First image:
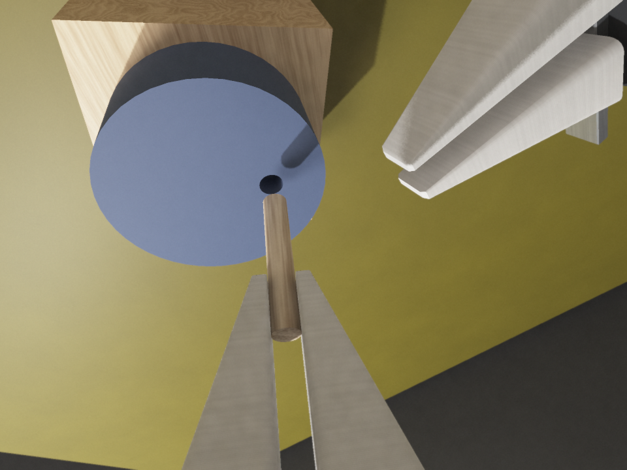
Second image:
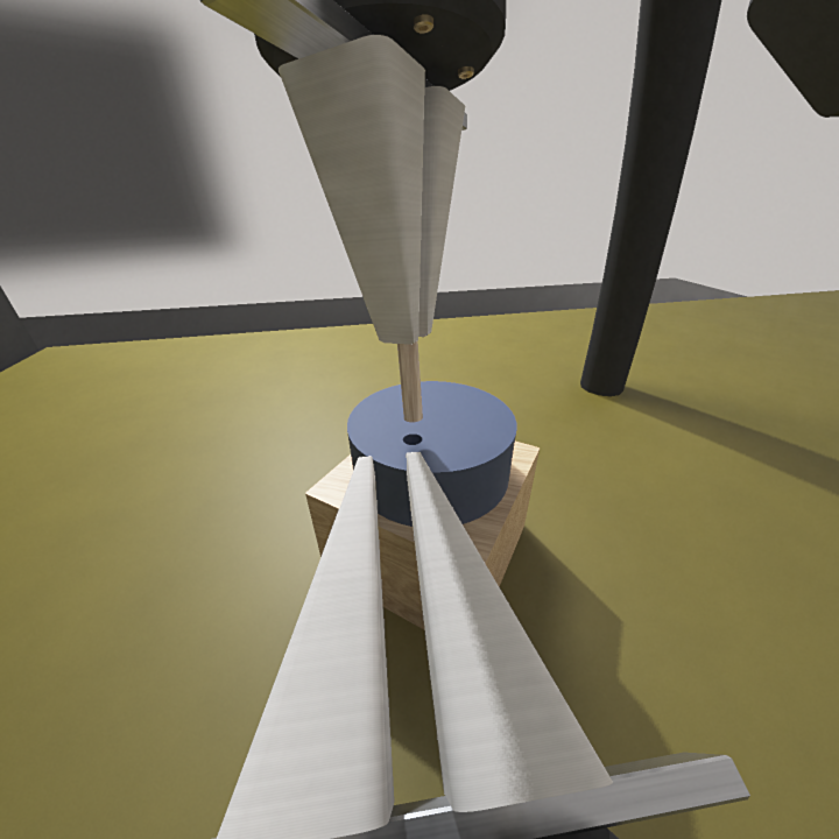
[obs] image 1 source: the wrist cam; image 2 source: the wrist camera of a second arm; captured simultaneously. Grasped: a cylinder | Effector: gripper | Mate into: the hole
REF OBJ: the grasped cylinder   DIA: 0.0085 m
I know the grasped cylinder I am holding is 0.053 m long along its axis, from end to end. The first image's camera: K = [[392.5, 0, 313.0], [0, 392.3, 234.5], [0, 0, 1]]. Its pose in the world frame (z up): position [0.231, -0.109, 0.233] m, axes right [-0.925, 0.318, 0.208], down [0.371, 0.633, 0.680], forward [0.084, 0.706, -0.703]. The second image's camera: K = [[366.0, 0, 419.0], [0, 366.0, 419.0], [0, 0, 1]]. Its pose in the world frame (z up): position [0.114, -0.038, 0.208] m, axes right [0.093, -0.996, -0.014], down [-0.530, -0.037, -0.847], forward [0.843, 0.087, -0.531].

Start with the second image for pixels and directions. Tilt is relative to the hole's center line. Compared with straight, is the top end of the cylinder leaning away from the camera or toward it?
Away

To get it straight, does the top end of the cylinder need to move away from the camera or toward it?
Toward

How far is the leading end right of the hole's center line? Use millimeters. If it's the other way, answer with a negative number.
0.6

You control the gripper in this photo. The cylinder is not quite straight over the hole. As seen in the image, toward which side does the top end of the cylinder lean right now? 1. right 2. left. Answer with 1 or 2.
2

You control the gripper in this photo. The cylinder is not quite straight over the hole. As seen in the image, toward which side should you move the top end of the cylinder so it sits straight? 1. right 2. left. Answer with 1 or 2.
1
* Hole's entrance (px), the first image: (271, 184)
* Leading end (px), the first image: (274, 202)
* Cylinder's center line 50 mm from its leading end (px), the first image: (285, 326)
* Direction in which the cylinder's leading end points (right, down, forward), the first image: [-0.13, -0.75, 0.65]
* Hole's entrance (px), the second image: (412, 439)
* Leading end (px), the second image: (413, 418)
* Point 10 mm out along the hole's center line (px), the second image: (412, 421)
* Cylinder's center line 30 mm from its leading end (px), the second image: (408, 352)
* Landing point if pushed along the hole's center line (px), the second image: (413, 439)
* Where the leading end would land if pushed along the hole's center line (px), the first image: (270, 183)
